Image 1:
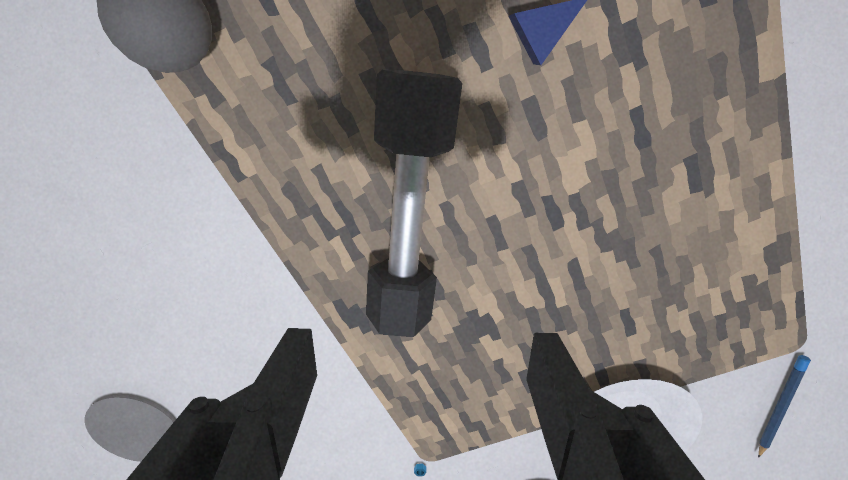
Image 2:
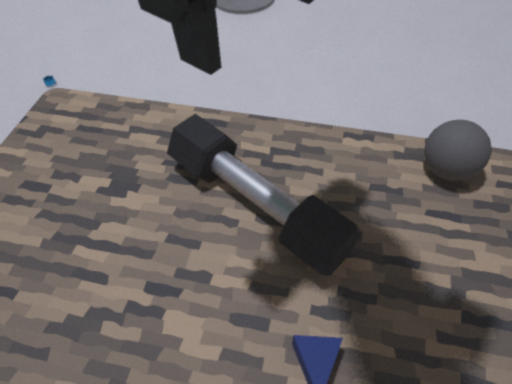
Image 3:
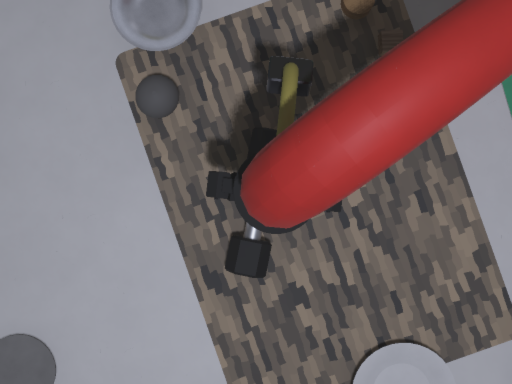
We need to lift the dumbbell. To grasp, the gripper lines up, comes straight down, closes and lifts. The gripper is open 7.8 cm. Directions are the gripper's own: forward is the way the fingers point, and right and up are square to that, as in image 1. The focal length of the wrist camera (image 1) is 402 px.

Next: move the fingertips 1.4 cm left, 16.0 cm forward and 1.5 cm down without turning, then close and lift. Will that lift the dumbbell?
No

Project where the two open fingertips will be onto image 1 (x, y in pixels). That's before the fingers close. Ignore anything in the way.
(353, 220) and (458, 222)

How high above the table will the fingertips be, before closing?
3.6 cm

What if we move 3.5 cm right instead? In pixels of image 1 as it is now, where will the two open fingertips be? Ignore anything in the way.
(411, 355) and (627, 359)

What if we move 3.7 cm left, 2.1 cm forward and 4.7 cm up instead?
(212, 208) and (429, 212)

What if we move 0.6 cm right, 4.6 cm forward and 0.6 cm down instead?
(354, 295) and (519, 298)

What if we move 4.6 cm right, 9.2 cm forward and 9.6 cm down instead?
(432, 373) and (548, 375)
